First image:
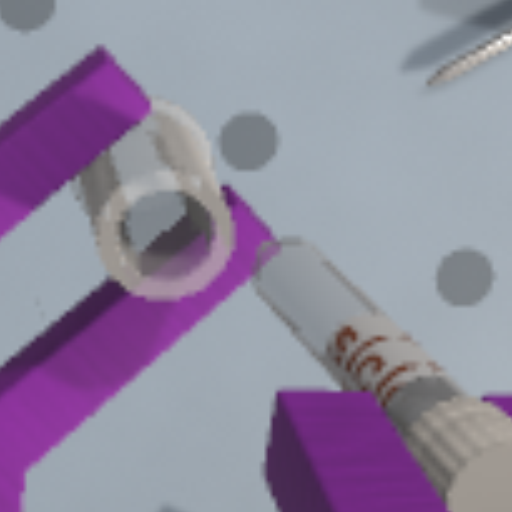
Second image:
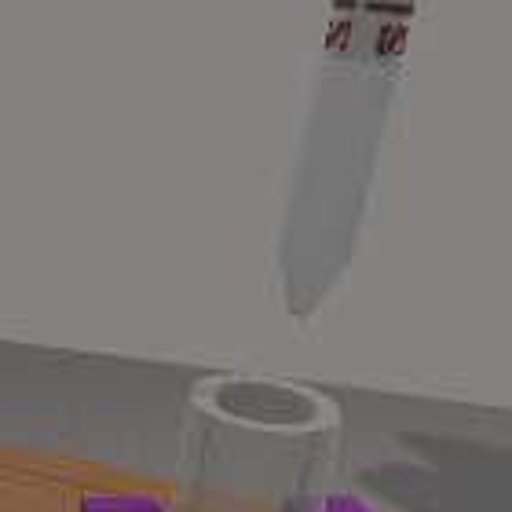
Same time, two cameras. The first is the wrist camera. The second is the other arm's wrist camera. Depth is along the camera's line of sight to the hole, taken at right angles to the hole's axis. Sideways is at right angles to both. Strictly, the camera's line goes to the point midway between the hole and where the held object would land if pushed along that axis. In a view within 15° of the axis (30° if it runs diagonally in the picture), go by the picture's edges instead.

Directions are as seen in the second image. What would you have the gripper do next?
Tilt the held object's rear end 3° left and 8° toward the camera, pivoting on its tip. Move the held object 2.1 mm left and 10.4 mm toward the camera. Then slide it straight in.
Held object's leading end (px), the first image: [266, 249]
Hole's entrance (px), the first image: [165, 235]
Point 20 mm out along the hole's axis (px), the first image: [186, 295]
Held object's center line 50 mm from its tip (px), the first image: [452, 443]
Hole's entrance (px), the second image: [263, 401]
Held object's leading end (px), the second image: [298, 313]
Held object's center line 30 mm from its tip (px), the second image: [360, 57]
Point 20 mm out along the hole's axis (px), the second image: [292, 234]
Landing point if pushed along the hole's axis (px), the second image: [288, 372]
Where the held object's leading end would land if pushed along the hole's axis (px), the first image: [255, 228]
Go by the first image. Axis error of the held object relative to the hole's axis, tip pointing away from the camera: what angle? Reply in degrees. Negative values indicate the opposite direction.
-4
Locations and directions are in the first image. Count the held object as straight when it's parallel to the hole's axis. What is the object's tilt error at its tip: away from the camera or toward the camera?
The tip is off by 4° toward the camera.
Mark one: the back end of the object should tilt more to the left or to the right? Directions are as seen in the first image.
left
